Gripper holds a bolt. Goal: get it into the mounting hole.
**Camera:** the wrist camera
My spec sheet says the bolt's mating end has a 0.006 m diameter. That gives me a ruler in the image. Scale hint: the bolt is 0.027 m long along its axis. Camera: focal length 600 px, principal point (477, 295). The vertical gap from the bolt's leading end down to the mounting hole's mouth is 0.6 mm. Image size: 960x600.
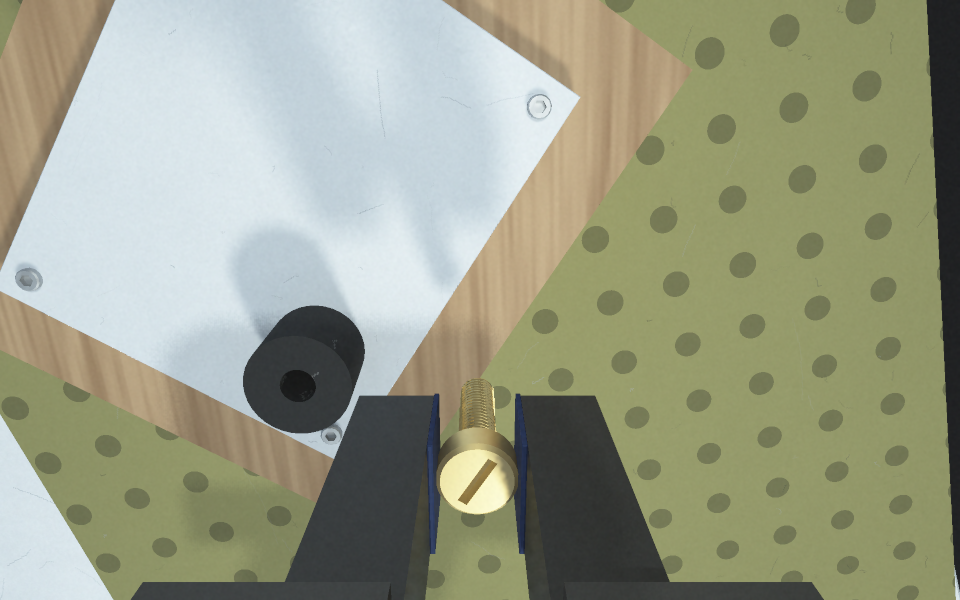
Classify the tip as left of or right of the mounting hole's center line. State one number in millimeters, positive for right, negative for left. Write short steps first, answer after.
Tip at (477, 392), mounting hole at (297, 386)
Gap along the axis ≈ 0.6 mm
Pushed straight in, it lands at (477, 390)
Its miss has a component of 176.0 px right
Scale that way ≈ 5.65 px/mm
Offset = 176.0 / 5.65 = 31.2 mm
Final answer: 31.2

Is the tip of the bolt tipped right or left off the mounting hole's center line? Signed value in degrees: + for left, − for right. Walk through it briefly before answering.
Tip at (477, 392)
20 mm back along its center line: (477, 454)
If it were straight, that would be at (482, 454)
The difference has a component of 5.1 px left
At about 6.73 px/mm, that's 5.1 / 6.73 = 0.8 mm
Its tail end leans asin(0.8 / 20) = 2° that way, so its tip points right
Final answer: -2

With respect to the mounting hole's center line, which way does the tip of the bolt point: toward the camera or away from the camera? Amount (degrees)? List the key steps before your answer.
If it were straight, the bolt would be seen about 27° from end-on
It's seen about 27° from end-on
Its tail end leans 27 - 27 = 0°
Final answer: 0°

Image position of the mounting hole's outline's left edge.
(279, 382)

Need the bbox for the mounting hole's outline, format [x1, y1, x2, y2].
[279, 369, 315, 402]

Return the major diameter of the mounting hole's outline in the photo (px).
36

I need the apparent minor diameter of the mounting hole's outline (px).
32

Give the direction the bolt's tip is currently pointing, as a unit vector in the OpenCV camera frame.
[0.00, -0.31, 0.95]

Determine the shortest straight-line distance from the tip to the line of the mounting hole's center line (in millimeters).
31.7
